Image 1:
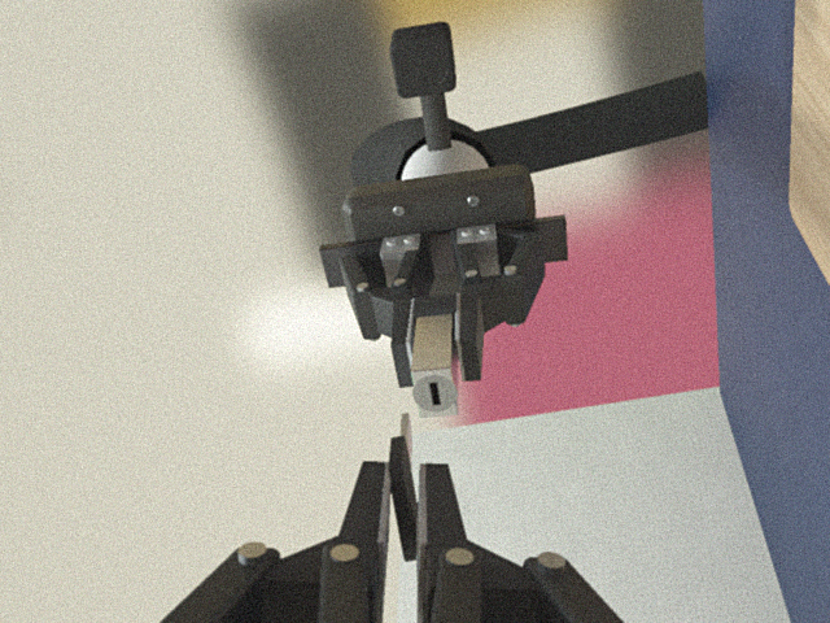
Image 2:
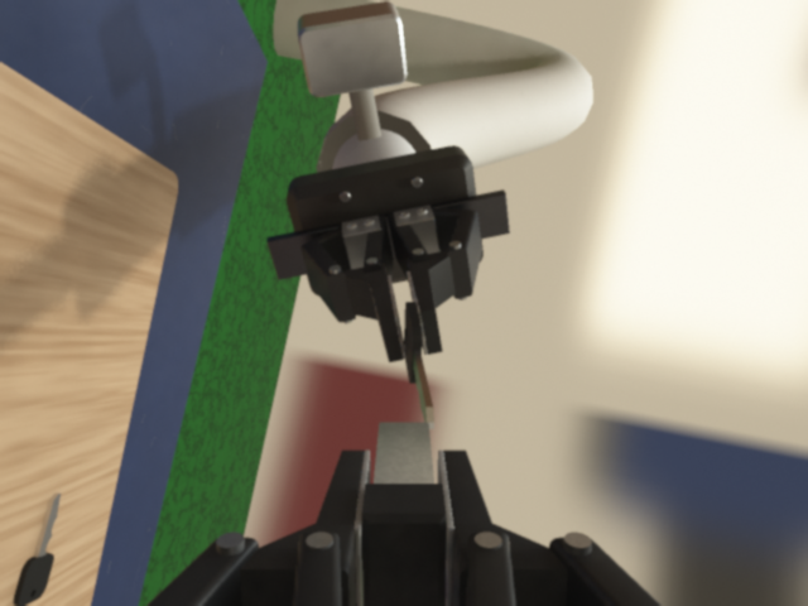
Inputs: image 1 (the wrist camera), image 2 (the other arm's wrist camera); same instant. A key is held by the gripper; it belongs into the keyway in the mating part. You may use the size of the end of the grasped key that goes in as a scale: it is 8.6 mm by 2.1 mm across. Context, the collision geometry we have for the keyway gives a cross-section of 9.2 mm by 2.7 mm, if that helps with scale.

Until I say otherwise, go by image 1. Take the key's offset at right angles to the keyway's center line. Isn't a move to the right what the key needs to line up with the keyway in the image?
Yes

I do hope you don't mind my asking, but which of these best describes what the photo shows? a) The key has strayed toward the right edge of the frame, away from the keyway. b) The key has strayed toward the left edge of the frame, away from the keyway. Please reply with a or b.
b

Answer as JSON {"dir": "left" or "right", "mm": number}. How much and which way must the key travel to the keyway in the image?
{"dir": "right", "mm": 8}

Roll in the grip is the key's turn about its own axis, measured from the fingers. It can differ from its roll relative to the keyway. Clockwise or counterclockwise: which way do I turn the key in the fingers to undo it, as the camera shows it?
clockwise

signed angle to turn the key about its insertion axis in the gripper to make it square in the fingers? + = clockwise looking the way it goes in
+11°

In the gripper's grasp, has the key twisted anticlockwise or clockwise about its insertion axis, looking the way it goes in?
Anticlockwise

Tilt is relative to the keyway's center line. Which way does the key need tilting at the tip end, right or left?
Right

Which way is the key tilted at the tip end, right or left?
Left

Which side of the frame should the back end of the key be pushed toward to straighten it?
Left

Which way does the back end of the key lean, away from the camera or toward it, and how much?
Toward the camera, 17 degrees.

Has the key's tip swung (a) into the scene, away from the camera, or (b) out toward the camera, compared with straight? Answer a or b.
a

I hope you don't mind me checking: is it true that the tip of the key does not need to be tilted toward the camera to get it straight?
No
